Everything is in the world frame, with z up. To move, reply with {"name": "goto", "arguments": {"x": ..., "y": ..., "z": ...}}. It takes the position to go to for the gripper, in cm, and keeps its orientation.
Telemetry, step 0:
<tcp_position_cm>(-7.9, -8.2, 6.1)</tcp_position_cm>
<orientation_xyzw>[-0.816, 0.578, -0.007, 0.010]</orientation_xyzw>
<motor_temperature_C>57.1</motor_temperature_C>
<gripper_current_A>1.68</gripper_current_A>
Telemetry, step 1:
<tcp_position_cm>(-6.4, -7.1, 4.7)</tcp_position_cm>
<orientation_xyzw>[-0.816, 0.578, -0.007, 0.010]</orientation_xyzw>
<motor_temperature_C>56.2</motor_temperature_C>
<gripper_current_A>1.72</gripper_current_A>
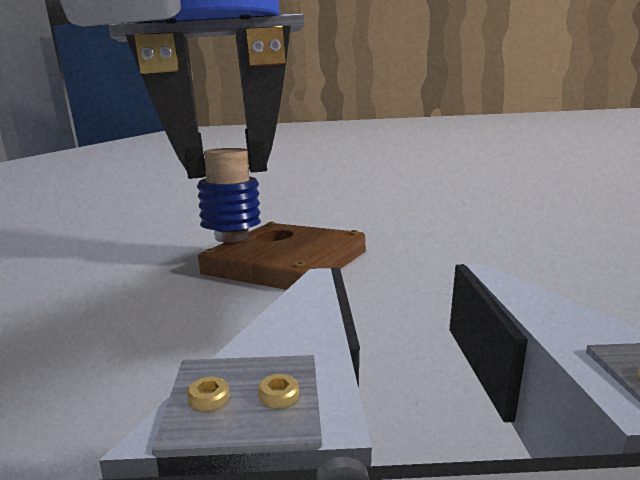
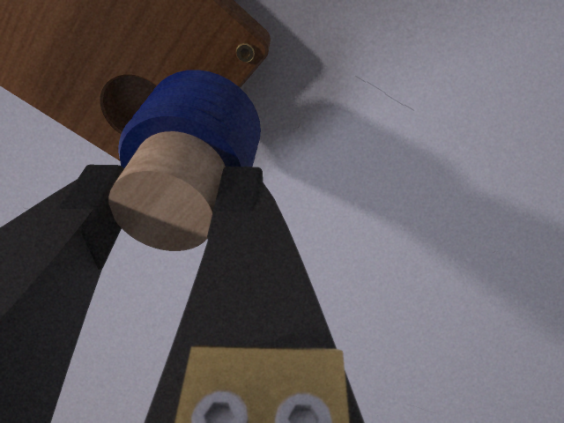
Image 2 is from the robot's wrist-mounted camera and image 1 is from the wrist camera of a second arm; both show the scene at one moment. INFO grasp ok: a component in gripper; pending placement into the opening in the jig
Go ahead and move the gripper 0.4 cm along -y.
{"name": "goto", "arguments": {"x": -6.4, "y": -7.5, "z": 4.7}}
